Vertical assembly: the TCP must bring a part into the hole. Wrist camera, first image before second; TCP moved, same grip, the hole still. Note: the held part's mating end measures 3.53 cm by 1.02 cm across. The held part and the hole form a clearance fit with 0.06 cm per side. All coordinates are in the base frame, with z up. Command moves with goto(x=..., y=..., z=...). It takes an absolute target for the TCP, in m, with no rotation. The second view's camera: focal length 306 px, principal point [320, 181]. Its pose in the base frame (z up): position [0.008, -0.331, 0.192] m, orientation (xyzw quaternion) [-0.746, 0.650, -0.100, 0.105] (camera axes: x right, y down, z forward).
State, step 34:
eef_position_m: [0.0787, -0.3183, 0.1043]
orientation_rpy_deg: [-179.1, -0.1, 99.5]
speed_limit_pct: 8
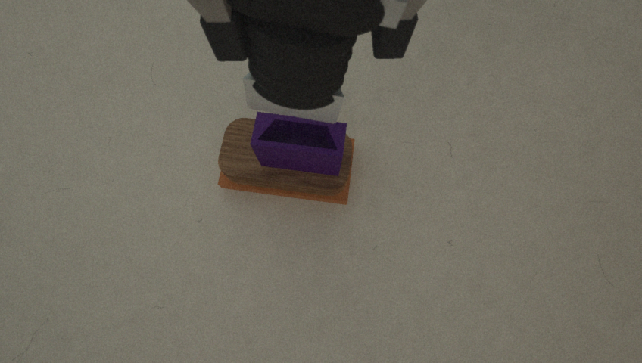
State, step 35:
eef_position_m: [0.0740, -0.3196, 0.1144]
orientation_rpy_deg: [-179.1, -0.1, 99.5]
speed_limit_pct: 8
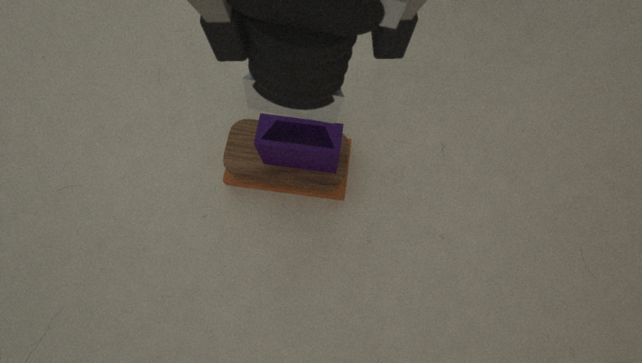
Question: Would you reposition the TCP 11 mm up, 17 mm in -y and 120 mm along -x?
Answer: goto(x=-0.0460, y=-0.3366, z=0.1254)
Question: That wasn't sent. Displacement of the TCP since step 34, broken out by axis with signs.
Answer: [-0.0047, -0.0013, 0.0101]
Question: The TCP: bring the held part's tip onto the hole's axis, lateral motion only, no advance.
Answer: goto(x=0.0763, y=-0.3196, z=0.1144)
